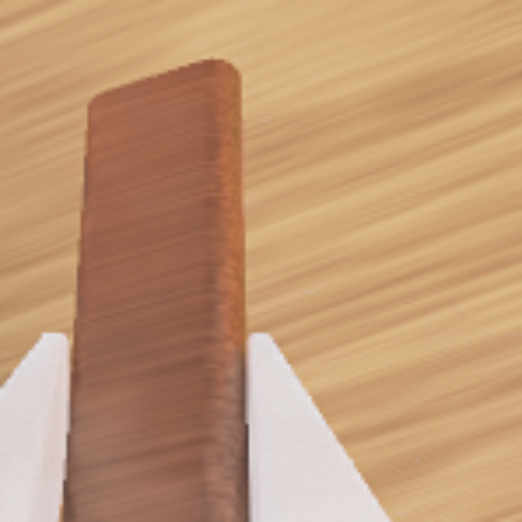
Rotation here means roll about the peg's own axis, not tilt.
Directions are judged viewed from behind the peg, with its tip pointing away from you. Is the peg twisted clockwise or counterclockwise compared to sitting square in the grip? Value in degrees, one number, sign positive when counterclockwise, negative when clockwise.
23
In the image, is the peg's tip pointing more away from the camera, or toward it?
away
